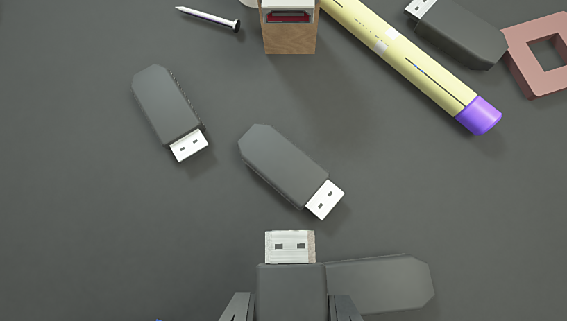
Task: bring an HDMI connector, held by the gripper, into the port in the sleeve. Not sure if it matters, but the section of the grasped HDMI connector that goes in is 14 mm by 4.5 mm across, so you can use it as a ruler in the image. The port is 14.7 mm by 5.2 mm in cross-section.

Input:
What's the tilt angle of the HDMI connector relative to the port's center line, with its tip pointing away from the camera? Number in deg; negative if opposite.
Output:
-0.2
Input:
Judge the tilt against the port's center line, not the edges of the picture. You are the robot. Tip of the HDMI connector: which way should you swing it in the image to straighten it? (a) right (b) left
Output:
a
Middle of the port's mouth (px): (288, 16)
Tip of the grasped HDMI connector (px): (289, 230)
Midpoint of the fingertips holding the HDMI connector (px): (291, 304)
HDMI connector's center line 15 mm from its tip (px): (290, 287)
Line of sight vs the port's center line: 49.9 degrees
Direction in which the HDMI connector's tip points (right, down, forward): [-0.02, -0.96, 0.27]
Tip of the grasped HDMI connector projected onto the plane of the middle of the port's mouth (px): (292, 16)
